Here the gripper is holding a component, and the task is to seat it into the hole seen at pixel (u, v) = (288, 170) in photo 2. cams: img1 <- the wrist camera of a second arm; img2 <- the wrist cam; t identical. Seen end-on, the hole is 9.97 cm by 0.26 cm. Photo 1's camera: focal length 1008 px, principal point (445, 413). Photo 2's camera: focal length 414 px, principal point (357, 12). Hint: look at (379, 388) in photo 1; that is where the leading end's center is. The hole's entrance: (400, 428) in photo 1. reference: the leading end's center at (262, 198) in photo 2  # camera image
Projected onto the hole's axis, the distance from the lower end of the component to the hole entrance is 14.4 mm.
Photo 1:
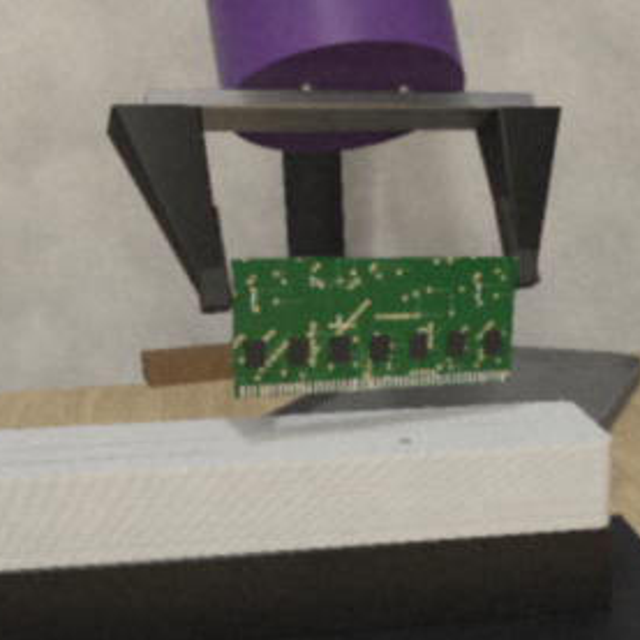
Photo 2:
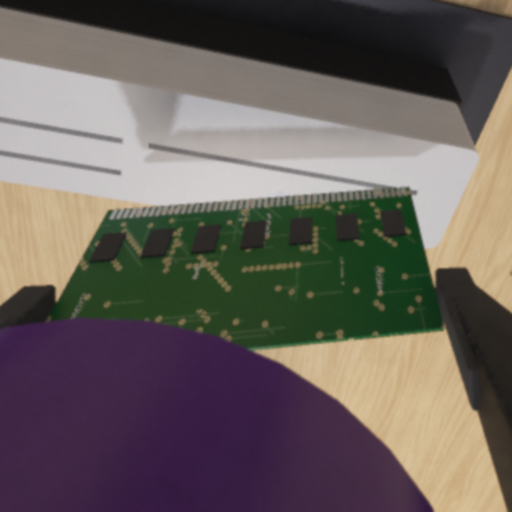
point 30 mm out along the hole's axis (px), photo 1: (398, 342)
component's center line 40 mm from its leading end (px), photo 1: (382, 269)
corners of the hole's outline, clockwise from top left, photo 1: (257, 435), (536, 420), (538, 422), (257, 437)
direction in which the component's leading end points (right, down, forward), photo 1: [-0.04, 0.96, 0.26]
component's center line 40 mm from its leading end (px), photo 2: (242, 332)
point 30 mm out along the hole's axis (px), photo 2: (276, 244)
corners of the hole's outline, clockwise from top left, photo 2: (153, 143), (414, 190), (412, 195), (153, 149)
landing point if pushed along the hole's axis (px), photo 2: (269, 167)
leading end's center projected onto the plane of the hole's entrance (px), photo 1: (380, 429)
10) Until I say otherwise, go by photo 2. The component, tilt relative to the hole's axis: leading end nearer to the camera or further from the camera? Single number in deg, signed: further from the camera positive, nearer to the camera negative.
0
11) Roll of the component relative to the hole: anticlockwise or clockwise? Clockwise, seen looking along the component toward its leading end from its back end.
anticlockwise
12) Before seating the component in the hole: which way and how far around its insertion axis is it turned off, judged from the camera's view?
counterclockwise 16°
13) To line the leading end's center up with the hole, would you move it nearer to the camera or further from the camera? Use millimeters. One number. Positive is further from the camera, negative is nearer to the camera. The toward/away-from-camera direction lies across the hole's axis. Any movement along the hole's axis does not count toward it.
0.3
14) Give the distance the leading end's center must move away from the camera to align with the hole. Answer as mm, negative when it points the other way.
0.3
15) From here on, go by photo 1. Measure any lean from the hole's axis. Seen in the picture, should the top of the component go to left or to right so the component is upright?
left
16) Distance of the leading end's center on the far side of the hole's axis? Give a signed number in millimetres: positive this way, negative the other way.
-0.7
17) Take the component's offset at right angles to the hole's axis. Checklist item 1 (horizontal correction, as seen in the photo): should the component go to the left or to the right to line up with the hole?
Right
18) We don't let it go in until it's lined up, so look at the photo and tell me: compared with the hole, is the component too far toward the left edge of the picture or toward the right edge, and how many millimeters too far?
Toward the left edge, 6.8 mm
